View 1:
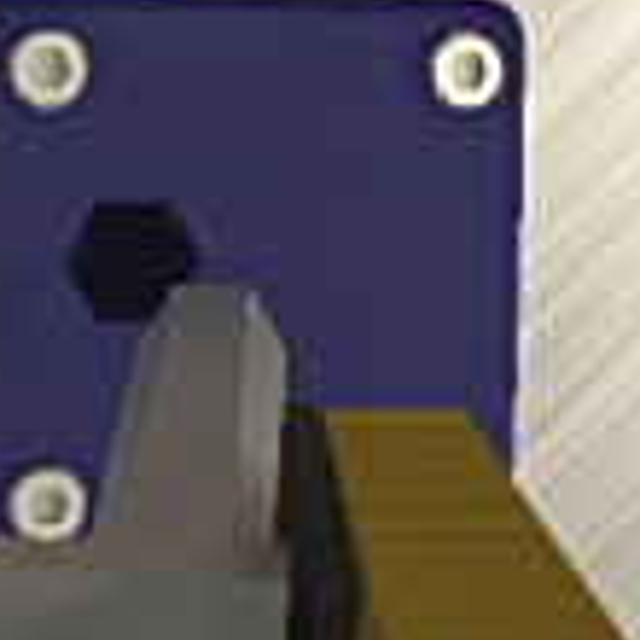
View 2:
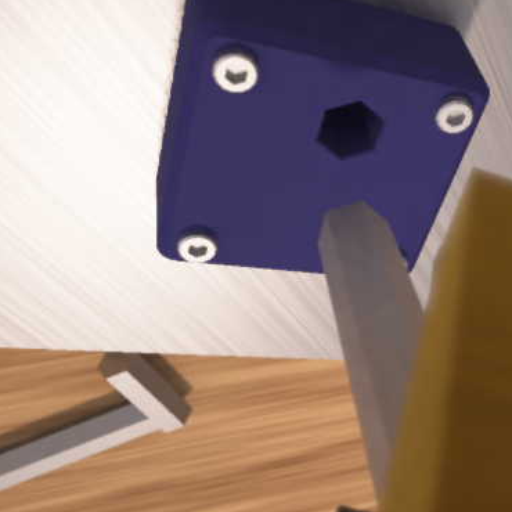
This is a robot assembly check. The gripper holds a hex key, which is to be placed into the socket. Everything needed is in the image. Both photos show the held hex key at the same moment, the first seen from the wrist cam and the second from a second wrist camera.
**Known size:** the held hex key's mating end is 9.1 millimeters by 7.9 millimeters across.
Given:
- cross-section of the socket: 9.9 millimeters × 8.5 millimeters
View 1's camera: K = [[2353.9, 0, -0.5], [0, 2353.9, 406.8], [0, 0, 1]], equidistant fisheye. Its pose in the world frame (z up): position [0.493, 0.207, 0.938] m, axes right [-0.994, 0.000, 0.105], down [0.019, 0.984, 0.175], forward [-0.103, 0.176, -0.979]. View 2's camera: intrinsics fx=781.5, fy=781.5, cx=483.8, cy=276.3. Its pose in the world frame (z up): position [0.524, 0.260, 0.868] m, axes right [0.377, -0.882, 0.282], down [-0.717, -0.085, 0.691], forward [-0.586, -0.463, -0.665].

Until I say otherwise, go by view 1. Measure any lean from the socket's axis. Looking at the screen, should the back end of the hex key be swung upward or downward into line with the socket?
upward

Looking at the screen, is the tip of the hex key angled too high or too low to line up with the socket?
Too high

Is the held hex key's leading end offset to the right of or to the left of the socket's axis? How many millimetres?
Right, 1.7 mm

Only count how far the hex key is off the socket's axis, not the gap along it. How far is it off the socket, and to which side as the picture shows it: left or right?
1.7 mm to the right

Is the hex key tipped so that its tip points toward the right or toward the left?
Its tip points toward the right.

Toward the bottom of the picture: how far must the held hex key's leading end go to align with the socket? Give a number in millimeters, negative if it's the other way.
-2.9

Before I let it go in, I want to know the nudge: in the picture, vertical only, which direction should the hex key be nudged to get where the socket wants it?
Up
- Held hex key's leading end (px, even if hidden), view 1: (211, 344)
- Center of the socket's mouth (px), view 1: (132, 260)
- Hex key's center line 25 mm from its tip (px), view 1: (197, 454)
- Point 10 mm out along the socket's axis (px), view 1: (156, 277)
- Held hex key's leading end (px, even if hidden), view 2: (352, 230)
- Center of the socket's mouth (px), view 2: (351, 131)
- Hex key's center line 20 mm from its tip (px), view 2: (380, 318)
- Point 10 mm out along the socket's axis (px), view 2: (363, 173)
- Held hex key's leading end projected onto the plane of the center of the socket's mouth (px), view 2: (328, 137)
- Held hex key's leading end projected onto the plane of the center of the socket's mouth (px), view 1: (156, 301)

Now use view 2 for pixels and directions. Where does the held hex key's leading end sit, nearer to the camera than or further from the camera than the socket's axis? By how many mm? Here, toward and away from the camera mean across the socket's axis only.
Further, 0.1 mm

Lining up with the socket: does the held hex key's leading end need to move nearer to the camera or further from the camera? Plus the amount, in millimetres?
Nearer, 0.1 mm
